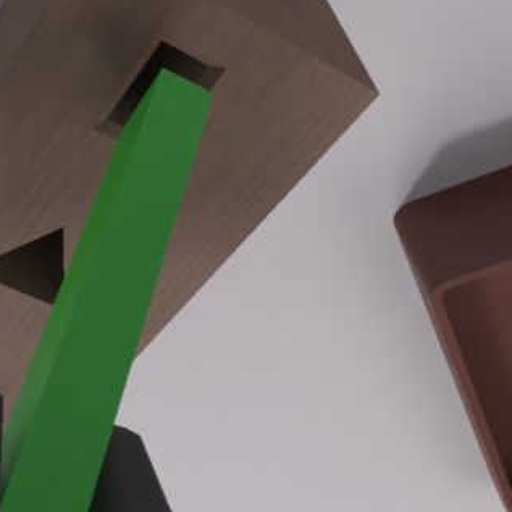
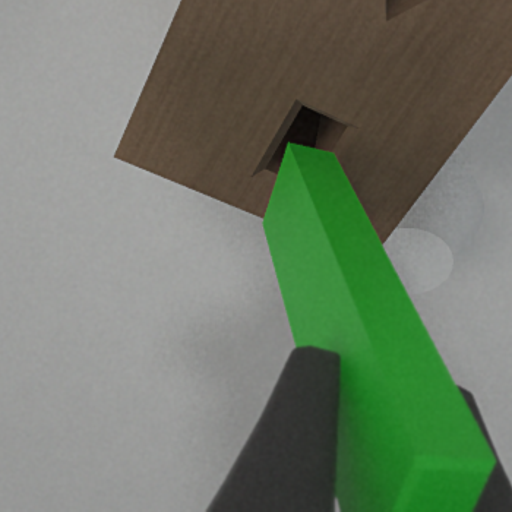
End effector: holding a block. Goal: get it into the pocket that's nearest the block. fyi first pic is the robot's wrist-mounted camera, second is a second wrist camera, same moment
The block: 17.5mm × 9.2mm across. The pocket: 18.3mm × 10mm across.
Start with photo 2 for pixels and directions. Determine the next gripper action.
Swing the block's tail end 14° to the left and 16° further from the camera, pivoting on its tip. Twist it 7° clockwise, as seen from its tail end. Move the block 2 mm nearer to the camera. Then slide it straight in.
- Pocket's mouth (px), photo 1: [157, 98]
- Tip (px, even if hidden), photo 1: [166, 110]
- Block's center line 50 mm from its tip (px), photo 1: [76, 366]
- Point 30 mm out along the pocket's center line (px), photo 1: [172, 203]
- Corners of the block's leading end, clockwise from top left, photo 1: [166, 69], [207, 91], [166, 147], [128, 127]
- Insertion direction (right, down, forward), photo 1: [0.02, -0.60, 0.80]
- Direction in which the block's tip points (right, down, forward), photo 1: [0.31, -0.73, 0.61]
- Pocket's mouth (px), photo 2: [304, 153]
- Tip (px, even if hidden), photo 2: [297, 186]
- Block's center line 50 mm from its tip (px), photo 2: [356, 341]
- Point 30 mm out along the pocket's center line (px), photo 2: [284, 259]
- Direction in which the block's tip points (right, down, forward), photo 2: [-0.28, -0.40, 0.87]
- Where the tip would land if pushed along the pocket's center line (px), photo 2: [301, 162]
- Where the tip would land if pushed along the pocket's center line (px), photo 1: [162, 87]

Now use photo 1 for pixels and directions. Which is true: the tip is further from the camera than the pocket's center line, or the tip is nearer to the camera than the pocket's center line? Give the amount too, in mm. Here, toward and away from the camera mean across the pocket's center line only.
Nearer, 2 mm

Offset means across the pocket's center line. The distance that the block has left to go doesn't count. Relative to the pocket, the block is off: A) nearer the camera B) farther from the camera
A
